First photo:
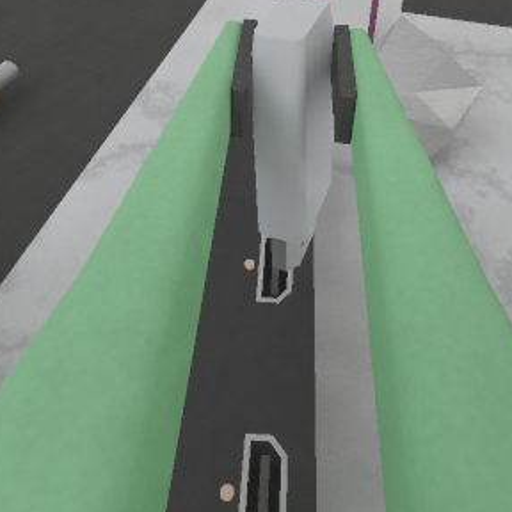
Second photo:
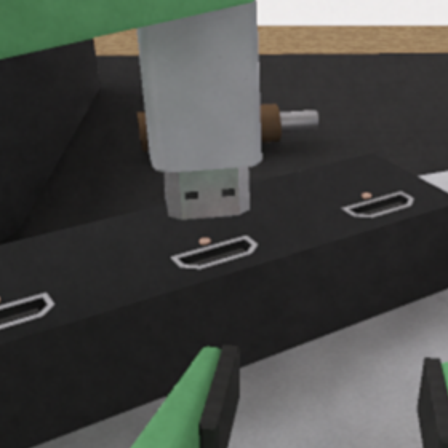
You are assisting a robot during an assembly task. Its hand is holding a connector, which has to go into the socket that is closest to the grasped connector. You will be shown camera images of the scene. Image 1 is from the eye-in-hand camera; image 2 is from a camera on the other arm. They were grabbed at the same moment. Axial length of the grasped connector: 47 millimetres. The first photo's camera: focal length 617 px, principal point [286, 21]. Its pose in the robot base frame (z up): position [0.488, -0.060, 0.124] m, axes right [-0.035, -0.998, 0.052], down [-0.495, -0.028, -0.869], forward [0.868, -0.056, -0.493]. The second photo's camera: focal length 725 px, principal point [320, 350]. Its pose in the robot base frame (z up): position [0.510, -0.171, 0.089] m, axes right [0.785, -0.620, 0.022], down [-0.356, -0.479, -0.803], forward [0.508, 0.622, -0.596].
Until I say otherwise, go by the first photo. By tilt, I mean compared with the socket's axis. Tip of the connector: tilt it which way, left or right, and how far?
4° to the left
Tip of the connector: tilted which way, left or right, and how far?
4° to the right
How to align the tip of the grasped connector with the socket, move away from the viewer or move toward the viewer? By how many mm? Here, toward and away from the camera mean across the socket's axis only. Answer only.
2.7 mm away
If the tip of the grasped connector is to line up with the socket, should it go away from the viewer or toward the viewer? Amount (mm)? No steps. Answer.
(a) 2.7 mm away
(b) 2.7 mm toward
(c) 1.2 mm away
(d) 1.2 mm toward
a
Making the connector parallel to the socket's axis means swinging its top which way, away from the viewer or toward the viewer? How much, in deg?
2° toward
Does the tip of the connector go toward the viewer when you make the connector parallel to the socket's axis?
no
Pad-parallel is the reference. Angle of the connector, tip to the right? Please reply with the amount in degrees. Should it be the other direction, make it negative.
4
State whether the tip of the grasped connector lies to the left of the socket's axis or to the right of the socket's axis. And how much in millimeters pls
3.7 mm right
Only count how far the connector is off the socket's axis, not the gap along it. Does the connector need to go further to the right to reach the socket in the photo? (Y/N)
N
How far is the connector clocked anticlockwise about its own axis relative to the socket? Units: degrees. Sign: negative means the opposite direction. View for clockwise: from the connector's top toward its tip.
-18
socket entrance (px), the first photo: [275, 266]
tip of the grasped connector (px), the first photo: [297, 242]
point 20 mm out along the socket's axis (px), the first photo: [280, 192]
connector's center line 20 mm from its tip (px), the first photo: [295, 157]
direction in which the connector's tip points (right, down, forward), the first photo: [0.02, 0.89, 0.45]
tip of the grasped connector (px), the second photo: [209, 213]
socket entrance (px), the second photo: [217, 253]
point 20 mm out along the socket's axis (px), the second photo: [210, 150]
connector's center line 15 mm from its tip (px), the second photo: [203, 125]
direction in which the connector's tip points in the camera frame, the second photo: [-0.02, 0.85, 0.53]
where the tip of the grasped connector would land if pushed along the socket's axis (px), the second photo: [213, 265]
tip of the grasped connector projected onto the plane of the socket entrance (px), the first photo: [293, 279]
